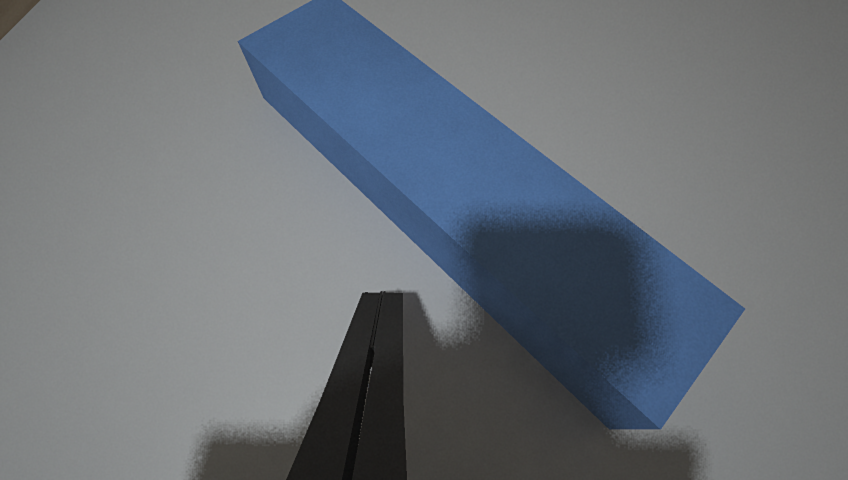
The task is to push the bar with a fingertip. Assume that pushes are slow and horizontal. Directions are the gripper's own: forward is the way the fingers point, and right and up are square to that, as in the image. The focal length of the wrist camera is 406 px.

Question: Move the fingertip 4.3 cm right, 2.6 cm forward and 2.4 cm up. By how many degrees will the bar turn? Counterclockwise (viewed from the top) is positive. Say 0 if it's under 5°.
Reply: 22

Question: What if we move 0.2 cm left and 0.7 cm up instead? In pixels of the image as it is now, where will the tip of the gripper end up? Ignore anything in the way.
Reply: (374, 279)

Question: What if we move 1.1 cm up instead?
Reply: (382, 265)
